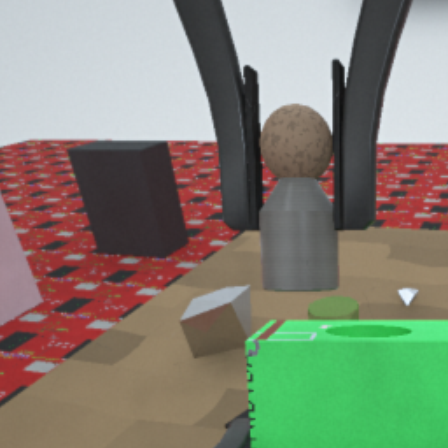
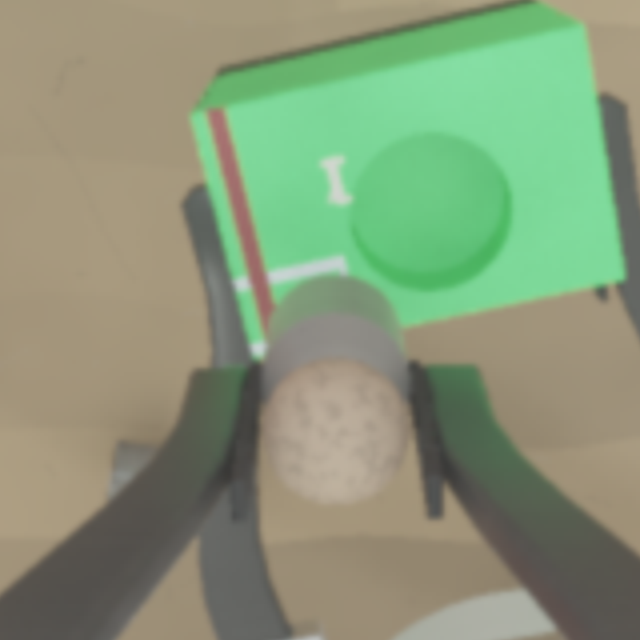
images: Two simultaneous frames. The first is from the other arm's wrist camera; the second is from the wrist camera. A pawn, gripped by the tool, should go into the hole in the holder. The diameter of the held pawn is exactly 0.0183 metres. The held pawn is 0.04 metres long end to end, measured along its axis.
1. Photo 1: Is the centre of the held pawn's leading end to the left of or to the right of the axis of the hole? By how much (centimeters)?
left, 1.7 cm
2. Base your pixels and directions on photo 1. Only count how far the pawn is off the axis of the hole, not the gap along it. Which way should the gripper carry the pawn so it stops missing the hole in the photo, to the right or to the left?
It should carry it to the right.
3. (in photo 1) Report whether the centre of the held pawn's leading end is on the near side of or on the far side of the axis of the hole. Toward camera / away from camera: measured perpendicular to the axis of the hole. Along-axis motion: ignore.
near side
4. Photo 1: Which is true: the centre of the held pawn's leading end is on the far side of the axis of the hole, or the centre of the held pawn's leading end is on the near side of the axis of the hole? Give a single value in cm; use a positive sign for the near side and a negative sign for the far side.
+1.0
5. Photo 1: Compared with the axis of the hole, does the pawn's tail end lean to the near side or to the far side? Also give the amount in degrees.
0°
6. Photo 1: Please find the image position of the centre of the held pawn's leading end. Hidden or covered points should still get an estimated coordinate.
(301, 289)
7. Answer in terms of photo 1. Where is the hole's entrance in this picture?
(368, 330)
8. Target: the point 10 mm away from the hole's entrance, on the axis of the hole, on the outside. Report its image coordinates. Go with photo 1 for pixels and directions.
(368, 292)
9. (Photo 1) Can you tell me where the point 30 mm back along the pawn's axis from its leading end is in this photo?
(297, 153)
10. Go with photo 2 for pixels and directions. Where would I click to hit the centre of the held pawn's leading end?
(334, 336)
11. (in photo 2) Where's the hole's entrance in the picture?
(431, 213)
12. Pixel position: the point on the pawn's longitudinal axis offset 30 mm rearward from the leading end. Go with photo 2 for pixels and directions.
(335, 425)
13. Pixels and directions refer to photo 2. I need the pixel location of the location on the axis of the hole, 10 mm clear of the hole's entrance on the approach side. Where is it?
(436, 231)
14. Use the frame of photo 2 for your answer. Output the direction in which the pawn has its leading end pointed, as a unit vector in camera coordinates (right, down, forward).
[0.01, -0.32, 0.95]
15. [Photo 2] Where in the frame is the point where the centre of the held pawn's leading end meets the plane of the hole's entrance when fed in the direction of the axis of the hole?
(334, 310)
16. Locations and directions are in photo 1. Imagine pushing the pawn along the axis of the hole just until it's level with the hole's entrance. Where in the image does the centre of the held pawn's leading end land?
(302, 337)
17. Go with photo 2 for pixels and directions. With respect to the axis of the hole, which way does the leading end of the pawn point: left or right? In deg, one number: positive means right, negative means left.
0
